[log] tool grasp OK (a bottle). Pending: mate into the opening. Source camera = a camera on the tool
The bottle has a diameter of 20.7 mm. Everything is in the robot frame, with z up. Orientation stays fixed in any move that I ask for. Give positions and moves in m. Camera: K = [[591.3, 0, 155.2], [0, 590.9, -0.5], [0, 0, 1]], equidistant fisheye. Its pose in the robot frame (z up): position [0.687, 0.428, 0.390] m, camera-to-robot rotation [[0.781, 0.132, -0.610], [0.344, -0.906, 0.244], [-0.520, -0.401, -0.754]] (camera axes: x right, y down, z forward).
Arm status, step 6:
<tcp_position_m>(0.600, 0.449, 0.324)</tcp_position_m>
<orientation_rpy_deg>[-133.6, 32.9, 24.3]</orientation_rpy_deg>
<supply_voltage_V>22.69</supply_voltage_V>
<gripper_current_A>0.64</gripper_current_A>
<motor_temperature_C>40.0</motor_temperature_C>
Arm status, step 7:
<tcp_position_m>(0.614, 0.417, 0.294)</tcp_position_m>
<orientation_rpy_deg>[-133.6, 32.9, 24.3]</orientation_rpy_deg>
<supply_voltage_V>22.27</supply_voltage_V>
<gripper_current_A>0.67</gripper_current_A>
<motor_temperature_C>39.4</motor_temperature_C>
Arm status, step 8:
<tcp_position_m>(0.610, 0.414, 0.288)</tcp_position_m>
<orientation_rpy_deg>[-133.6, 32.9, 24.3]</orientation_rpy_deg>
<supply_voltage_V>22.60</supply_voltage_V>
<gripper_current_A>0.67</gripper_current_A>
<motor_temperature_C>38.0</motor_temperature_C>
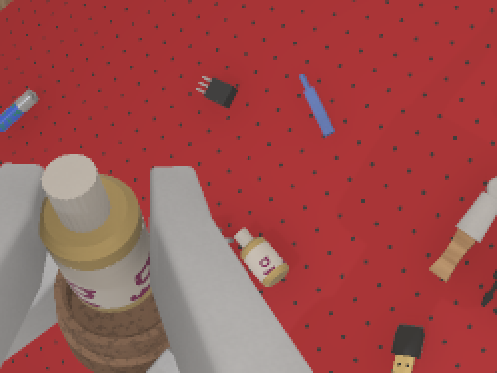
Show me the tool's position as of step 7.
(0.614, 0.417, 0.294)
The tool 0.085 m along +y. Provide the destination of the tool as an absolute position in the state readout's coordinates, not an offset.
(0.610, 0.499, 0.288)
